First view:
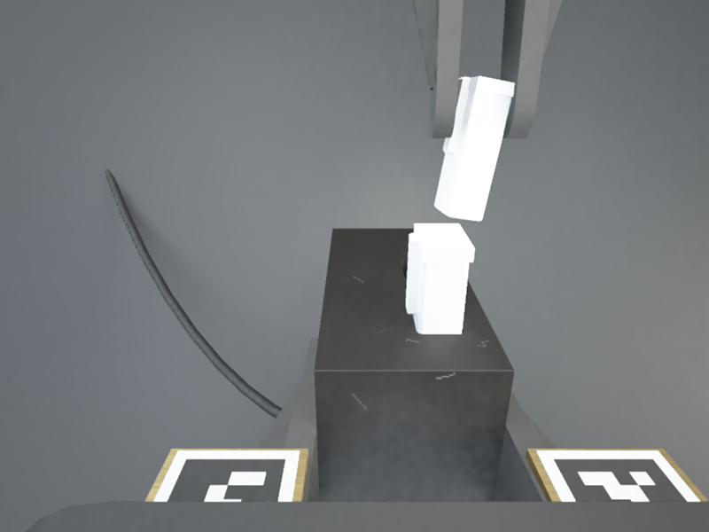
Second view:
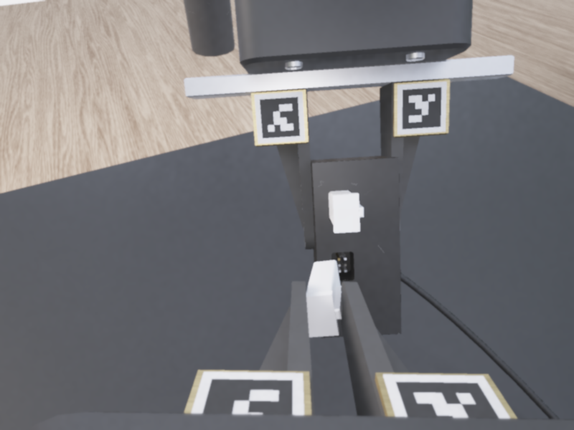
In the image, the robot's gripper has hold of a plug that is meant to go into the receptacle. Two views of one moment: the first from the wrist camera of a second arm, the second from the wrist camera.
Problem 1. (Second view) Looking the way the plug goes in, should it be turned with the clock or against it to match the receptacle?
With it
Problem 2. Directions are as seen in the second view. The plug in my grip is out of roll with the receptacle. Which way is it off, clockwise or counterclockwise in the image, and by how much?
Counterclockwise, by 6.5°.
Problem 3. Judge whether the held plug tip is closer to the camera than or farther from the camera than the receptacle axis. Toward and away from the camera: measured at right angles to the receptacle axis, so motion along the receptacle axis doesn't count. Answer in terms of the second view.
closer
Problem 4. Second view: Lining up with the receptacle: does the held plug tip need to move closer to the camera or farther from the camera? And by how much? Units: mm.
3 mm farther
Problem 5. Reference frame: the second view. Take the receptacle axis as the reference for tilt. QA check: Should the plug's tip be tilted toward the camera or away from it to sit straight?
The tip should be tilted 2.9° away from the camera.
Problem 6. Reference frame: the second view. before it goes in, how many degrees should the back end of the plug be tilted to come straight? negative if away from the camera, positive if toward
+2.9°
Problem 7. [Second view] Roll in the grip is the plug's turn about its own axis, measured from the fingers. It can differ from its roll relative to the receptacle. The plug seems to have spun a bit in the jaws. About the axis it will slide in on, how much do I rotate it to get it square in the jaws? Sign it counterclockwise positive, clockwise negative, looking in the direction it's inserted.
-11.0°
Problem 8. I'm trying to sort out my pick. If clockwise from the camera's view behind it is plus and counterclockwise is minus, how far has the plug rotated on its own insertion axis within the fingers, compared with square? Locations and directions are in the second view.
-11.0°
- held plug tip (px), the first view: x=456, y=213
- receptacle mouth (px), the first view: x=420, y=268
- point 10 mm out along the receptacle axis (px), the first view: x=423, y=219
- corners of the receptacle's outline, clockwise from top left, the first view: x=400, y=258, x=434, y=258, x=442, y=278, x=404, y=278
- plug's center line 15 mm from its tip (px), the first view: x=476, y=129
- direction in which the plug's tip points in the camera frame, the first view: [-0.16, 0.94, 0.30]
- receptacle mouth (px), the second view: x=343, y=266
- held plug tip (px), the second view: x=327, y=275
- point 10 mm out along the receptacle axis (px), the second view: x=347, y=276
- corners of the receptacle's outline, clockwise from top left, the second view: x=331, y=252, x=353, y=251, x=354, y=280, x=332, y=281
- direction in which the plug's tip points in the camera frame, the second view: [0.17, -0.27, 0.95]
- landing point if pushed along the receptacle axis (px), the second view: x=324, y=263
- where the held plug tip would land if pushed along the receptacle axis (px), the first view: x=451, y=271
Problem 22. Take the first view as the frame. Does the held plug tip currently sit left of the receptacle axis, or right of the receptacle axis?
right
